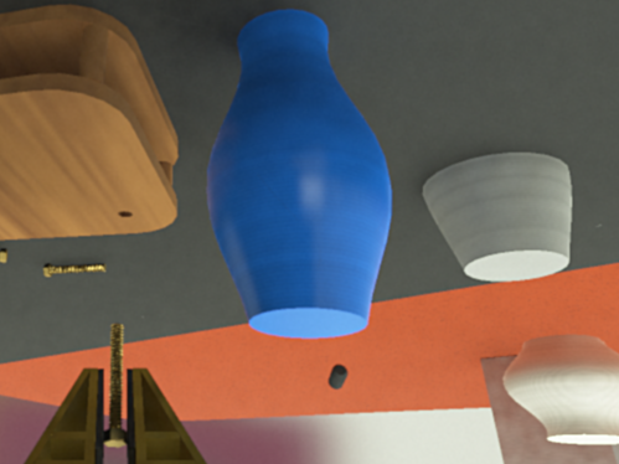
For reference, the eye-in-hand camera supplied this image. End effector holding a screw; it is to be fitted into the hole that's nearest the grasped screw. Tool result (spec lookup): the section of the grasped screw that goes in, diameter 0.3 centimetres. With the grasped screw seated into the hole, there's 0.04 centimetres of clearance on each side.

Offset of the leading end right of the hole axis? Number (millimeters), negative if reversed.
-0.1
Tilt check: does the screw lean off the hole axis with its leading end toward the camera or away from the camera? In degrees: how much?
away, 12°
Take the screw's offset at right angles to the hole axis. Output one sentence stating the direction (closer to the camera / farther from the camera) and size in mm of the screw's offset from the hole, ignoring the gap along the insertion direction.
The screw is 6.9 mm farther from the camera.
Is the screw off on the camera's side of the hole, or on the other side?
the other side
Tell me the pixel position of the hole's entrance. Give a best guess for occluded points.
[125, 214]
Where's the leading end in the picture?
[117, 325]
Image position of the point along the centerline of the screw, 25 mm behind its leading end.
[115, 440]
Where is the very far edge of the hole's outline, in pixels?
[125, 217]
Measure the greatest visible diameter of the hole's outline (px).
15 px
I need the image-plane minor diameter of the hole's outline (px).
6 px
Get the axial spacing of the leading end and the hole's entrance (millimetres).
25.3 mm
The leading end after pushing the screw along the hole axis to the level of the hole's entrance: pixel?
[124, 225]
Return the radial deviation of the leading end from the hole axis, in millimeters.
6.9 mm
